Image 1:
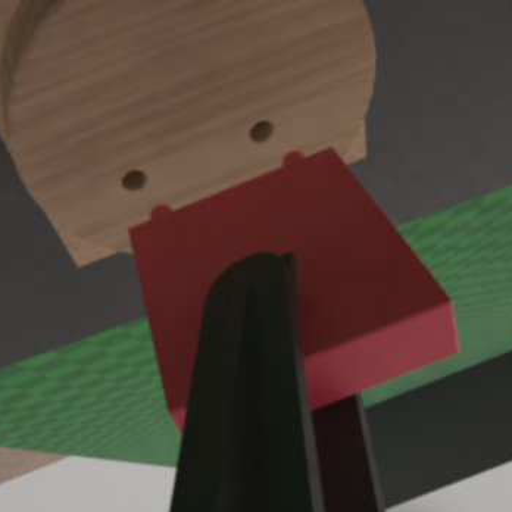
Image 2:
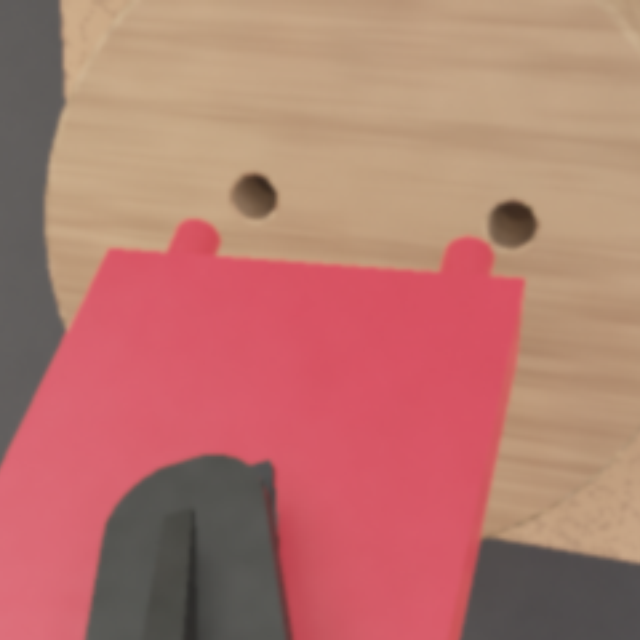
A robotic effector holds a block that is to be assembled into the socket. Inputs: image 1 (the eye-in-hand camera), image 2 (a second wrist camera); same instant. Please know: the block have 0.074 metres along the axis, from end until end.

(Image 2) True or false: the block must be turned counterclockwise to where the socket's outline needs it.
False
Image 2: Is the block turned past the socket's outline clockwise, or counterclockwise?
counterclockwise
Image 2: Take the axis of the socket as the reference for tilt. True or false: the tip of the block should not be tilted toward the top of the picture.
True
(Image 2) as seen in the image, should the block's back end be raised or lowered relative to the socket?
it should be raised.
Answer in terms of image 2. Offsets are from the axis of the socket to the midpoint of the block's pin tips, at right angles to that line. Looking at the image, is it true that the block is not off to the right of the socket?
Yes
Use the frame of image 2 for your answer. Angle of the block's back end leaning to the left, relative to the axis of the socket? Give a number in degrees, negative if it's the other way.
-2
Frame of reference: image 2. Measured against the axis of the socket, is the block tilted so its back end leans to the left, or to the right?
Right
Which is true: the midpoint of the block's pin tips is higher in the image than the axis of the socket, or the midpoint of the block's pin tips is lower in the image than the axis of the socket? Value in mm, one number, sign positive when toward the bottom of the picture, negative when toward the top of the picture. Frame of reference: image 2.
-0.2
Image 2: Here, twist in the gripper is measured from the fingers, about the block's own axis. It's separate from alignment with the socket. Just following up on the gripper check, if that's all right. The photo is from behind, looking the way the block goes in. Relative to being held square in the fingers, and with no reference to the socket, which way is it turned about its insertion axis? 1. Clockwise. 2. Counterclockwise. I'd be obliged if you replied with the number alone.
1
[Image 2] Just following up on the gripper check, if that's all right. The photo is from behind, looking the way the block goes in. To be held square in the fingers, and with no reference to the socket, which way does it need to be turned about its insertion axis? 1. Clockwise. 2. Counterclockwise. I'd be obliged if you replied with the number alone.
2
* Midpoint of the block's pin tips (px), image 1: [227, 188]
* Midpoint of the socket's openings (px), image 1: [198, 156]
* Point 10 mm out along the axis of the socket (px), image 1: [209, 182]
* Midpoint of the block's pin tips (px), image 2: [330, 244]
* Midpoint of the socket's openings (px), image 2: [379, 211]
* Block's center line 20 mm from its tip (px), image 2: [293, 350]
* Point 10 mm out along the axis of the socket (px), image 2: [363, 238]
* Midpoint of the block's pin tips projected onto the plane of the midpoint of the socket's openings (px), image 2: [354, 207]
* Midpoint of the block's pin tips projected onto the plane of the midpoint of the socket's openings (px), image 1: [210, 152]
